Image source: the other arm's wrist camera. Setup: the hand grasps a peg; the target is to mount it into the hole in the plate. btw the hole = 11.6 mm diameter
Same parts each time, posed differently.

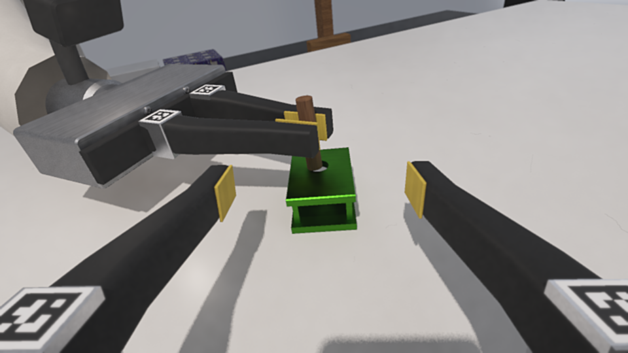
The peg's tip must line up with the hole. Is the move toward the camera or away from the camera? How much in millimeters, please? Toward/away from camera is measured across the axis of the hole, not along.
away, 0.9 mm

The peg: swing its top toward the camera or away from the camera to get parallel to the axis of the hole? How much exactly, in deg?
toward, 2°

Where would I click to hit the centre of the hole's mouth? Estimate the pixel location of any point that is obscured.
(318, 165)

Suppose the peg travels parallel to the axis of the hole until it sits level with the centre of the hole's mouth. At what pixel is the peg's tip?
(314, 167)

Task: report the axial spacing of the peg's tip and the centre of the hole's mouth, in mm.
0.3 mm

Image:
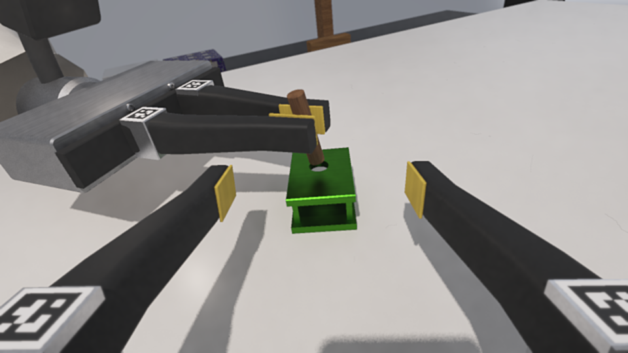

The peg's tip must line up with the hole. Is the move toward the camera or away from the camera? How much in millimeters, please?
away, 4.8 mm

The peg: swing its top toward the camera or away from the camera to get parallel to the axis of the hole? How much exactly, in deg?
away, 5°

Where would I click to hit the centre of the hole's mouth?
(318, 165)

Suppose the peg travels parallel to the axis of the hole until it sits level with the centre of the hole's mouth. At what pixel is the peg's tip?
(318, 170)

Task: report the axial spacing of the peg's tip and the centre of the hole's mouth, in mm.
7.1 mm

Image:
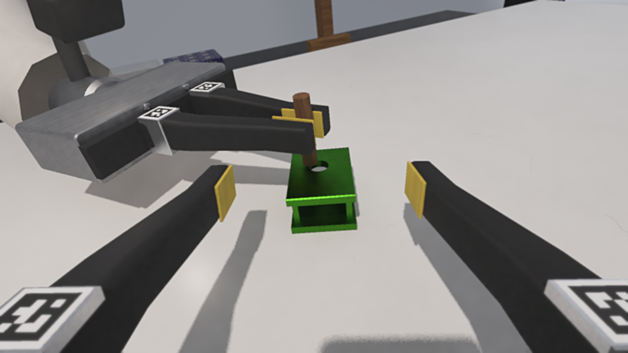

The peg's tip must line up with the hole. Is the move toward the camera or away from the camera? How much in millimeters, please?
toward, 2.5 mm

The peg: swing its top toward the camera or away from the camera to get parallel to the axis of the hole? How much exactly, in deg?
away, 2°

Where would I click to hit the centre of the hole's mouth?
(318, 165)

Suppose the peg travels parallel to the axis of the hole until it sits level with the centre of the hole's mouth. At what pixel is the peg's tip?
(310, 164)

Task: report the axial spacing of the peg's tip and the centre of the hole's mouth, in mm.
1.7 mm

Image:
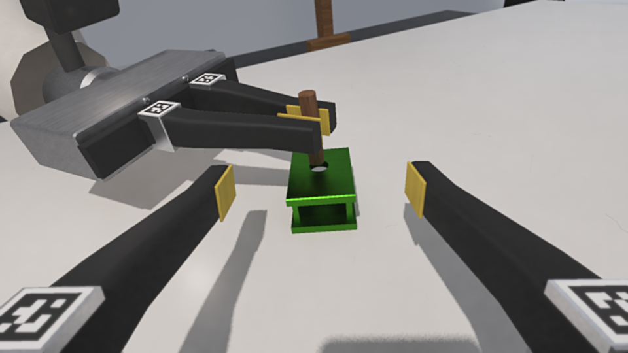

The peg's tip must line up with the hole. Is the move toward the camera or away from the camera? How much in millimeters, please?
away, 1.4 mm

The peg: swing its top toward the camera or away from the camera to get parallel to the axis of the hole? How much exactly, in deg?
away, 3°

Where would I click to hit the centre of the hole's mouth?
(318, 165)

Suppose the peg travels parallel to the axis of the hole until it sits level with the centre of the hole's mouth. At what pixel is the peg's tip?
(317, 167)

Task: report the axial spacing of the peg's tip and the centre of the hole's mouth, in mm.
4.3 mm
